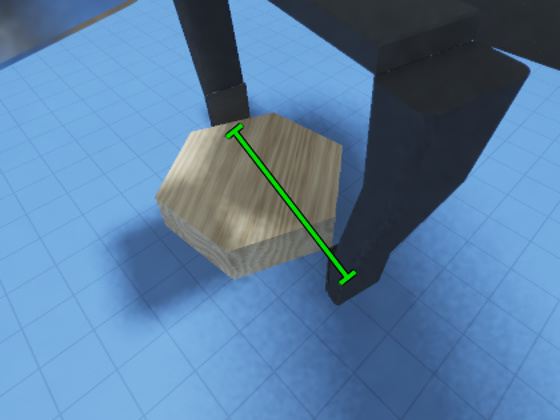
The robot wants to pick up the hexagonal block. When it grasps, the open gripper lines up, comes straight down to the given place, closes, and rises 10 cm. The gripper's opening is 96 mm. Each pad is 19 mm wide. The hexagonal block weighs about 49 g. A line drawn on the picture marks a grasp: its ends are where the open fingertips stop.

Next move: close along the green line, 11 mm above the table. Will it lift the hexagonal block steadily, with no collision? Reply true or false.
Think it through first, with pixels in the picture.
Open fingertips: (234, 131) and (347, 277)
Way in: clear.
The fingers overlap it by 8 mm from their tips.
Width at the pads: 74 mm
Once gripped, the pads press on it about 5° from head-on.
Weight: about 49 g
Center of mass: (256, 184), 7 mm horizontally from the middle of where it's gripped
The pads can hold that.
Answer: true
